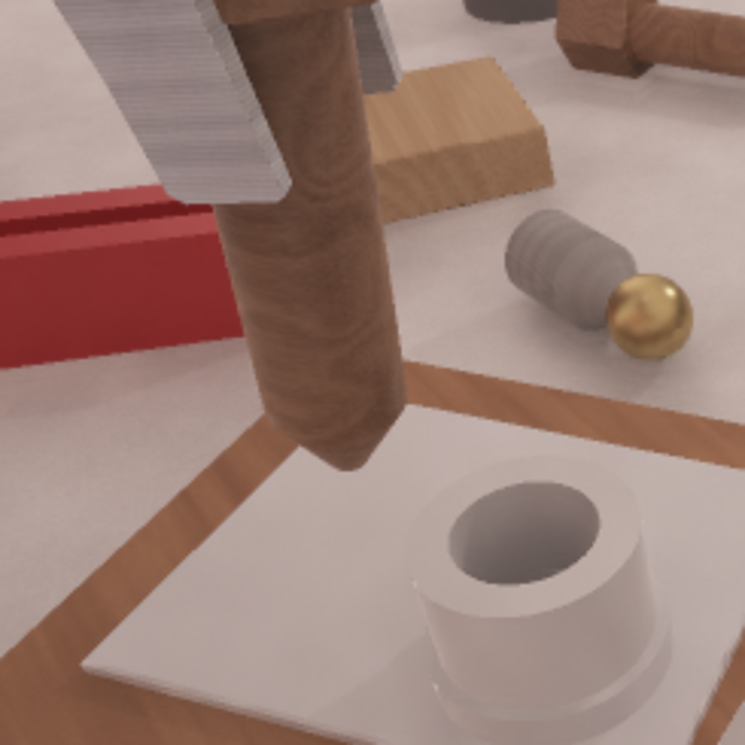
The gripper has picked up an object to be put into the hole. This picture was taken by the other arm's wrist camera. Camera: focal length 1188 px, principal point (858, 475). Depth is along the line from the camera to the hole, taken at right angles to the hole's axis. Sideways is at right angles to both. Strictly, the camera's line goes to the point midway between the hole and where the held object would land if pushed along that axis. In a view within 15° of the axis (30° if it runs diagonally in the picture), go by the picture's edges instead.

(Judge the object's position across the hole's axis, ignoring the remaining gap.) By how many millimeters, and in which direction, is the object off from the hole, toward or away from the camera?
10 mm away from the camera
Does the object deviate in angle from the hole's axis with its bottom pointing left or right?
left
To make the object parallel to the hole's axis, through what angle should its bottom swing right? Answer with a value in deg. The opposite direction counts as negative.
+7
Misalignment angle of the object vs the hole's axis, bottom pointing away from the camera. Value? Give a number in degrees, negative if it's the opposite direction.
+4
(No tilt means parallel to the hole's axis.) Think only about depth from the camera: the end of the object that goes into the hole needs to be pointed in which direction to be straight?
Toward the camera
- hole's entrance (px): (524, 531)
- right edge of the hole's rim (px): (597, 509)
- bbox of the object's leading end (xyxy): [330, 448, 367, 471]
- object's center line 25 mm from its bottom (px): (318, 307)
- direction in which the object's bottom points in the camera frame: [-0.13, 0.74, 0.66]
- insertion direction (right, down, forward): [0.00, 0.75, 0.66]
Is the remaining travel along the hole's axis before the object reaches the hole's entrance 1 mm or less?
no
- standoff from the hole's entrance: 13 mm
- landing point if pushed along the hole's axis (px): (374, 528)
